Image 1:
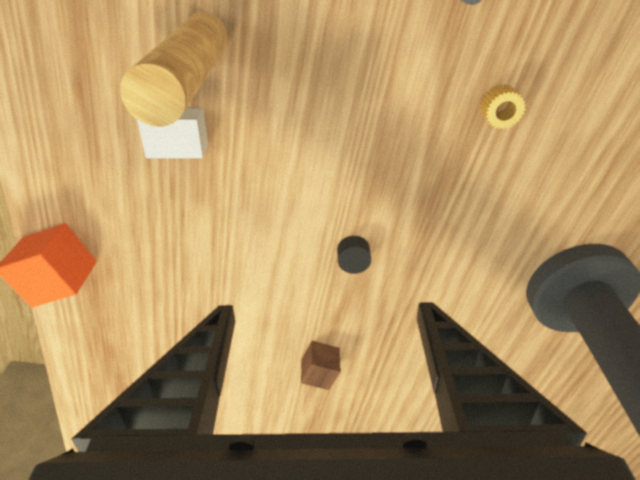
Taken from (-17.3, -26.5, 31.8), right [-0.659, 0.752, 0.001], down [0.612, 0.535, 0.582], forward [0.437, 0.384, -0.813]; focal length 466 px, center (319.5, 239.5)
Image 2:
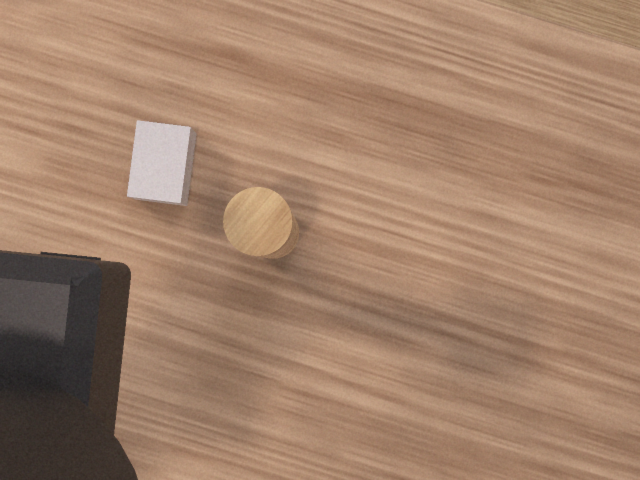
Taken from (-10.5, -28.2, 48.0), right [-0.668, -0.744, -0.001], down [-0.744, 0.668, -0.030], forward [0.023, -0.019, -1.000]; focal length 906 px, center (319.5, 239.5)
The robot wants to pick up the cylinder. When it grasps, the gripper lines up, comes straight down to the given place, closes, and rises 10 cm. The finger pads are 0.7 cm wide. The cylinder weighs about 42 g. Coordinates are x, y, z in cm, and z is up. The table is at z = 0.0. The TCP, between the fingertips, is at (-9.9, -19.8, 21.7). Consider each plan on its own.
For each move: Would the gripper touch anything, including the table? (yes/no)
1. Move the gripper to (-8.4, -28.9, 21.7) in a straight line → no
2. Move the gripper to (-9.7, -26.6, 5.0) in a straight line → yes
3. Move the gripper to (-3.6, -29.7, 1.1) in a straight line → yes
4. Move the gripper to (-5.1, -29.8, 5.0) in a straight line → yes
